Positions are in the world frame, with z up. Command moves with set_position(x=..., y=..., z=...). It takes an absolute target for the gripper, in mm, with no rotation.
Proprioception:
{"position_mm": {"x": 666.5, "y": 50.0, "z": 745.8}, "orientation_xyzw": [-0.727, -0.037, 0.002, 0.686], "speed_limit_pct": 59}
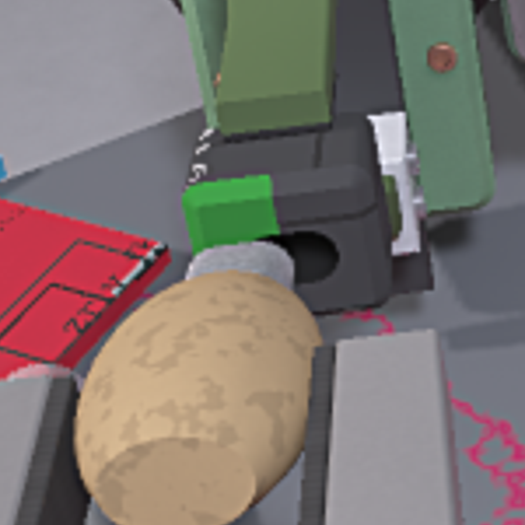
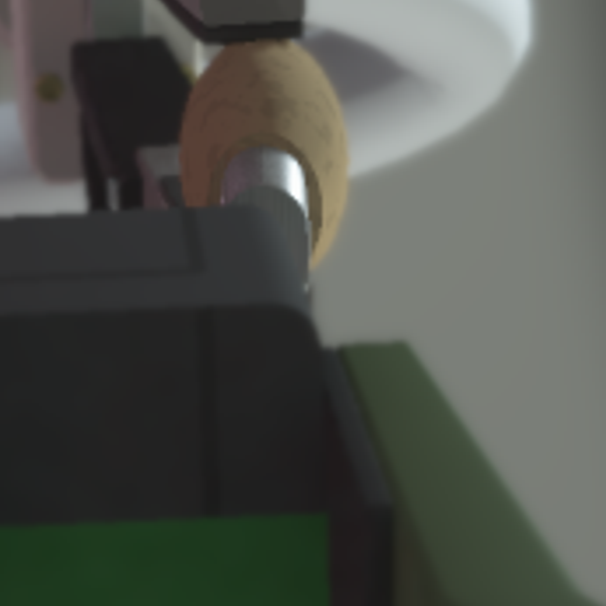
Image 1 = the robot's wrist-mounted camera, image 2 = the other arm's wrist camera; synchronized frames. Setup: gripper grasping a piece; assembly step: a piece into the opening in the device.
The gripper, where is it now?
{"x": 666.5, "y": 50.0, "z": 745.8}
